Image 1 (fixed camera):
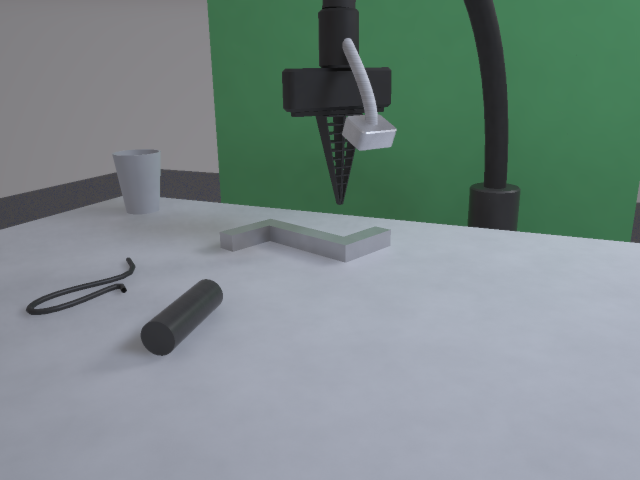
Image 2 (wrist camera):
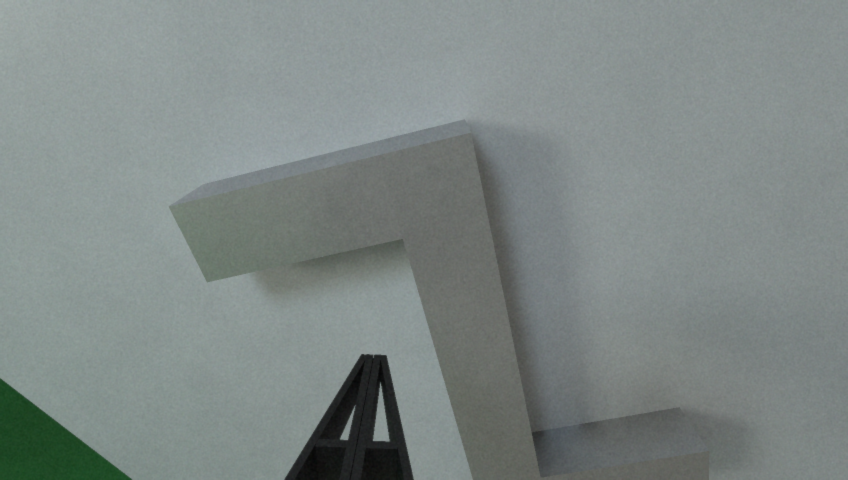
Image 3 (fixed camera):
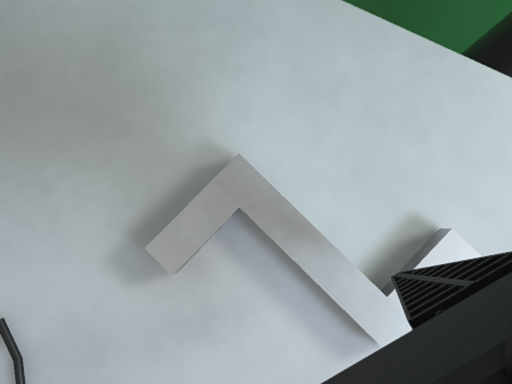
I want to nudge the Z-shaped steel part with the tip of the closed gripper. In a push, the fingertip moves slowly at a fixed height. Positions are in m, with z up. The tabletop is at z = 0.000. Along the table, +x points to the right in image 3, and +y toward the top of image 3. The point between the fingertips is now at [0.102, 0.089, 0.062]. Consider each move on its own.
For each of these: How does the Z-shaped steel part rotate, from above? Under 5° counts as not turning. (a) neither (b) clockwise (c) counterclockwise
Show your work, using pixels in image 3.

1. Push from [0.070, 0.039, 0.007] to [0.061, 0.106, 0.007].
Center of mass: [310, 251]
Path: [330, 341] to [317, 247]
Looking along the push, its line passes 0.006 m right of the center of mass.
Pushing on the right turns it counterclockwise.
Answer: c

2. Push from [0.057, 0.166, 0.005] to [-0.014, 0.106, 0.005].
Center of mass: [310, 251]
Path: [310, 165] to [213, 248]
Looking along the push, its line passes 0.047 m right of the center of mass.
Pushing on the right turns it counterclockwise.
Answer: c

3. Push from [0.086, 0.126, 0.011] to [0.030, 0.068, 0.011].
Center of mass: [310, 251]
Path: [352, 220] to [274, 301]
Looking along the push, its line passes 0.006 m left of the center of mass.
Pushing on the left turns it clockwise.
Answer: b

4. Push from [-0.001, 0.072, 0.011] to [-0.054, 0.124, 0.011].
Center of mass: [310, 251]
Path: [231, 296] to [156, 222]
Looking along the push, its line passes 0.063 m left of the center of mass.
Pushing on the left turns it clockwise.
Answer: b

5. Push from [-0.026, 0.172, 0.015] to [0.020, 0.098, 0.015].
Center of mass: [310, 251]
Path: [195, 155] to [260, 260]
Looking along the push, its line passes 0.034 m right of the center of mass.
Pushing on the right turns it counterclockwise.
Answer: c
